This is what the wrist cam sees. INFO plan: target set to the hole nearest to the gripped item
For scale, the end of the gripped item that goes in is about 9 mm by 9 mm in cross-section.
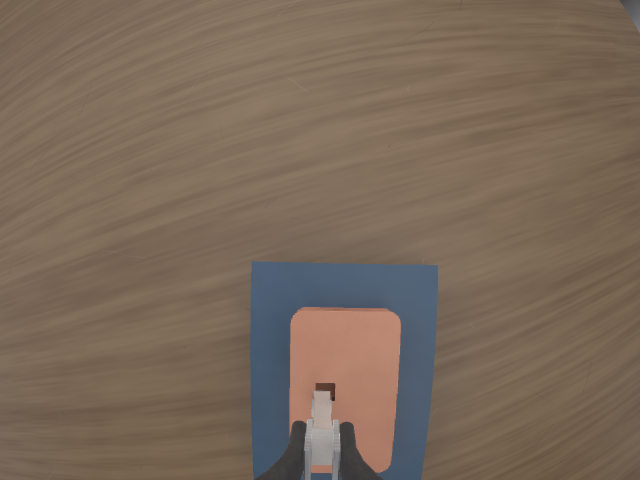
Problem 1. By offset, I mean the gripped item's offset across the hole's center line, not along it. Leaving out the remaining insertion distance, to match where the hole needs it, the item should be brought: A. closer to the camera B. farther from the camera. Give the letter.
A
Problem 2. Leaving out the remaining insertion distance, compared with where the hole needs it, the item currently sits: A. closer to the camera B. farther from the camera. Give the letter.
B
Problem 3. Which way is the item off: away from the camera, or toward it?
away
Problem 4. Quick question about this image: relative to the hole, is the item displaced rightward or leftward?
It's displaced leftward.
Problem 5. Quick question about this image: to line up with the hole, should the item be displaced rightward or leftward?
It should be displaced rightward.
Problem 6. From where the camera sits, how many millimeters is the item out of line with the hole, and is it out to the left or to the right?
1.8 mm, to the left
